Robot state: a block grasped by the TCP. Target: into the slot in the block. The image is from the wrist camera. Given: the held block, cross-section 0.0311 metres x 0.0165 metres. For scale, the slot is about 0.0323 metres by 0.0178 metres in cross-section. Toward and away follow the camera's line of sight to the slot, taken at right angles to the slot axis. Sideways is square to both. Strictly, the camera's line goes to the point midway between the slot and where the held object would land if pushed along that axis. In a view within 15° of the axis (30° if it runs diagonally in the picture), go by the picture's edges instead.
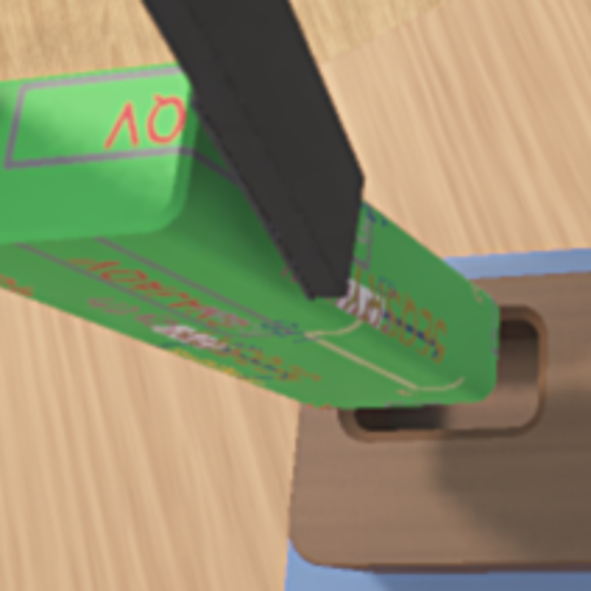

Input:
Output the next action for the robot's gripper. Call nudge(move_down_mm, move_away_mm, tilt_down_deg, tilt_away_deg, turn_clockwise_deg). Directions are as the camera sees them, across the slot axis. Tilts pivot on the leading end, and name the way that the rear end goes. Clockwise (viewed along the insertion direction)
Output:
nudge(-0.1, 0.3, 0, 0, 0)
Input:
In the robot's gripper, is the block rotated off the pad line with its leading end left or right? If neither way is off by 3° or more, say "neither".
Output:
right
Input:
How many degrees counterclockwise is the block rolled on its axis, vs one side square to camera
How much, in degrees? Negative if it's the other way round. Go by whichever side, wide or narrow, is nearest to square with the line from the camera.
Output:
28
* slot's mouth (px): (441, 373)
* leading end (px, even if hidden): (402, 352)
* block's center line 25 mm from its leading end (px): (331, 313)
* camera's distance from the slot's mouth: 21.6 cm
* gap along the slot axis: 0.0173 m
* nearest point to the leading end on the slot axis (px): (401, 350)
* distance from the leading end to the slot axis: 0.0003 m
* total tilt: 0°
